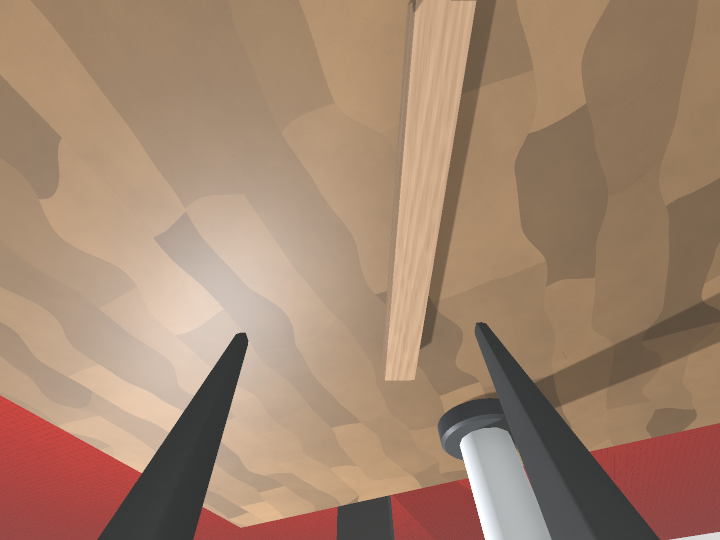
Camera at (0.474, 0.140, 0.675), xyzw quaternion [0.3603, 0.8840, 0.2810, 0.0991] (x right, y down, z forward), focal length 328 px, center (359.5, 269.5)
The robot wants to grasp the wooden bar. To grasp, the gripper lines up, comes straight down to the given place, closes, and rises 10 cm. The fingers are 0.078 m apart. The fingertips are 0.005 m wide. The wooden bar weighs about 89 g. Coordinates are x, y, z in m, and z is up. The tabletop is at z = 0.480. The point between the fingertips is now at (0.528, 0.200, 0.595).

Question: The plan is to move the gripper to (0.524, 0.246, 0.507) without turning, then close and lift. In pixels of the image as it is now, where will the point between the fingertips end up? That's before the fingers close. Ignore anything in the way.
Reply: (414, 262)

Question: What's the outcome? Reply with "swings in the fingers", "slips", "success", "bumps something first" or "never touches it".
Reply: never touches it

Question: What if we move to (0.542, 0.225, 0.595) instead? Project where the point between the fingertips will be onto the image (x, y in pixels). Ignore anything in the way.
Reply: (380, 382)

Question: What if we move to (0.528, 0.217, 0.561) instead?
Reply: (386, 297)

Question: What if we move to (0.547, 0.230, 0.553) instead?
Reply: (373, 321)

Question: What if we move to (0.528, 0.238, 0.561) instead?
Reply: (414, 321)

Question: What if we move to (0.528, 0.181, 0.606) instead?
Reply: (316, 327)

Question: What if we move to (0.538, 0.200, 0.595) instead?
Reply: (341, 345)

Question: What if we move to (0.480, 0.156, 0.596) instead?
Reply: (380, 127)

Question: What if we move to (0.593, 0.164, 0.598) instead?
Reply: (164, 379)
